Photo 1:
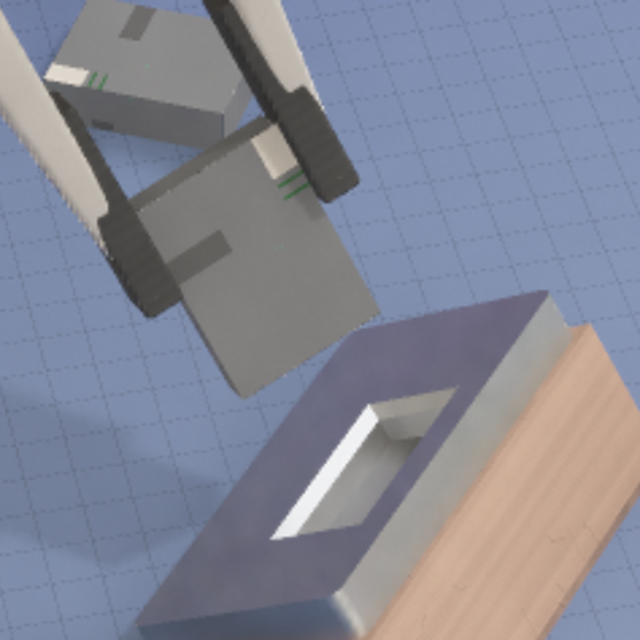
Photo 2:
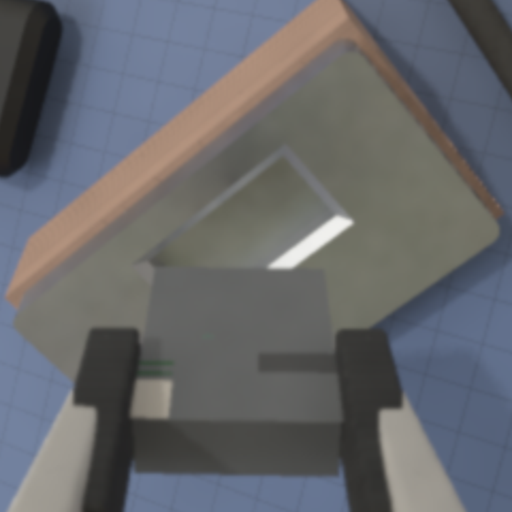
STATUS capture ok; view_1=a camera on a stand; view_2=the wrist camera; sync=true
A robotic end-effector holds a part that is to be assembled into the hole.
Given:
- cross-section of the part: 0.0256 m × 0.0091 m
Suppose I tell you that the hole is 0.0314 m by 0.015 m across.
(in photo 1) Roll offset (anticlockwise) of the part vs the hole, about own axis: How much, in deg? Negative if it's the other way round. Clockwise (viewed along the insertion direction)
-40

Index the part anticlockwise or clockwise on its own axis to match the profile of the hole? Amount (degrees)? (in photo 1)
40° anticlockwise

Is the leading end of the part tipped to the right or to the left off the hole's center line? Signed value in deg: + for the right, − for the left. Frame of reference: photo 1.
-1

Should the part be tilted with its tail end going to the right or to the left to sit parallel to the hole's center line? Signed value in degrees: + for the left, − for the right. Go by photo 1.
+1

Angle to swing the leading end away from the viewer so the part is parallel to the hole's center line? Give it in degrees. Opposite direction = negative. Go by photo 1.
+4

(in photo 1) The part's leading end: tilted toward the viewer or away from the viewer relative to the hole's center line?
toward

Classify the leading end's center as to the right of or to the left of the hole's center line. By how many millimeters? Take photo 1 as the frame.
1.0 mm right

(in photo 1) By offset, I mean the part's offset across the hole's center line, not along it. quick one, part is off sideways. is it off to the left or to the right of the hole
to the right

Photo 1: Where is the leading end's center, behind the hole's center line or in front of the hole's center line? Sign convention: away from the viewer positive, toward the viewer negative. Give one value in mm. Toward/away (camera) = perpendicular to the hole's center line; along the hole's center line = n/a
-2.9
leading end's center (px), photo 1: (305, 351)
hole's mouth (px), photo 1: (364, 463)
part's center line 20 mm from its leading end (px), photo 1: (244, 244)
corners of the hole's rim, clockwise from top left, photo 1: (372, 410), (443, 396), (356, 518), (285, 530)
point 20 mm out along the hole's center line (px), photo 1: (305, 363)
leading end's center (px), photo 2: (239, 292)
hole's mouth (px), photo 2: (241, 243)
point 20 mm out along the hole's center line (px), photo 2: (243, 299)
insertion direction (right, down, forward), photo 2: [0.01, -0.43, 0.90]
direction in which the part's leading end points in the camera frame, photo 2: [0.03, -0.50, 0.87]
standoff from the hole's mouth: 23.0 mm
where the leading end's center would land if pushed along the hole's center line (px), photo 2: (236, 228)
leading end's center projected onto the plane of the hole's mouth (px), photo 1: (374, 465)

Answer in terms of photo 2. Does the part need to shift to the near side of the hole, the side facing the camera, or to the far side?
far
